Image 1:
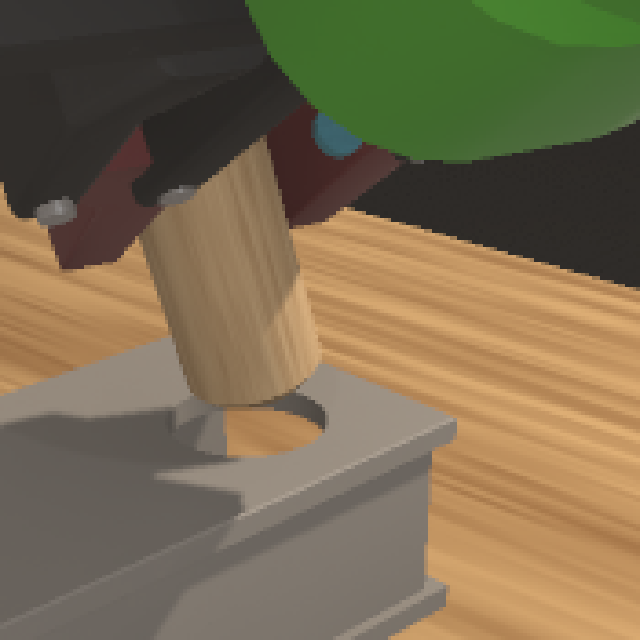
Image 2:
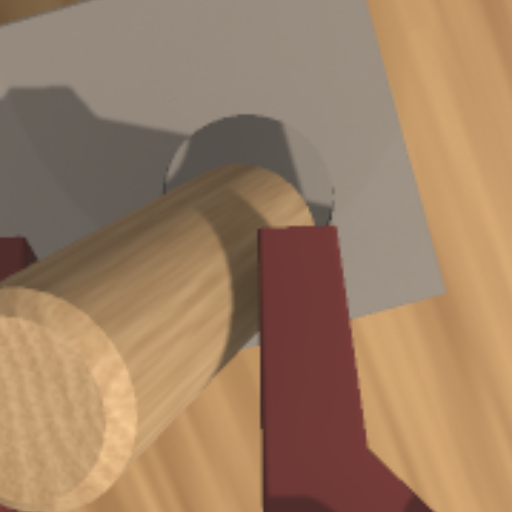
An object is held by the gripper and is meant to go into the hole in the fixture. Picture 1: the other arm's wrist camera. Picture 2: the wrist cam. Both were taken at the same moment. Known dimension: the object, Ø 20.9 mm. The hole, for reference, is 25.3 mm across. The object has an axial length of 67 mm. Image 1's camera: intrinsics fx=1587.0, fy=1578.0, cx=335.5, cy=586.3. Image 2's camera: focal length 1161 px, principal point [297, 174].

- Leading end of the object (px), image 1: [257, 377]
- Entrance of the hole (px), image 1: [247, 419]
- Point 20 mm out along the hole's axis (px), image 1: [244, 299]
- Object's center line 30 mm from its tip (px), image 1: [204, 199]
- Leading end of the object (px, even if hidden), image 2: [247, 234]
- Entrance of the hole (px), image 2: [247, 199]
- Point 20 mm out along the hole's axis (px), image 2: [241, 230]
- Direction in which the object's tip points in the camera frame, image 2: [0.26, -0.18, 0.95]
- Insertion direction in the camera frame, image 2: [0.00, -0.18, 0.98]
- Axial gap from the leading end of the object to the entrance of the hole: 0.009 m
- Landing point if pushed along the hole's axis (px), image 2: [249, 220]
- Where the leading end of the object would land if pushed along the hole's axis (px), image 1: [258, 427]
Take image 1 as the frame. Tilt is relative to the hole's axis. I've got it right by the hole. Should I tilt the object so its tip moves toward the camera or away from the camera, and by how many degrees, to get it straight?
Tip toward the camera, 7°
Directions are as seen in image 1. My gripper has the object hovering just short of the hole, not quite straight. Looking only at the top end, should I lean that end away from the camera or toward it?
Away from the camera.
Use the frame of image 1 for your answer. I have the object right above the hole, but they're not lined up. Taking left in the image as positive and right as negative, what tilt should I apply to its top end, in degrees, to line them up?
-13°
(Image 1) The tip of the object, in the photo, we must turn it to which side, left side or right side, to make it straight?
left
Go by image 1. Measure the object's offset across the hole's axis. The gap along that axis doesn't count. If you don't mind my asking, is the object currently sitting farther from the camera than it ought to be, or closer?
closer
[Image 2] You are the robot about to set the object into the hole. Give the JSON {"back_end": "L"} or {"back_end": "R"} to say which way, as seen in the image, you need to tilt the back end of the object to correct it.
{"back_end": "R"}
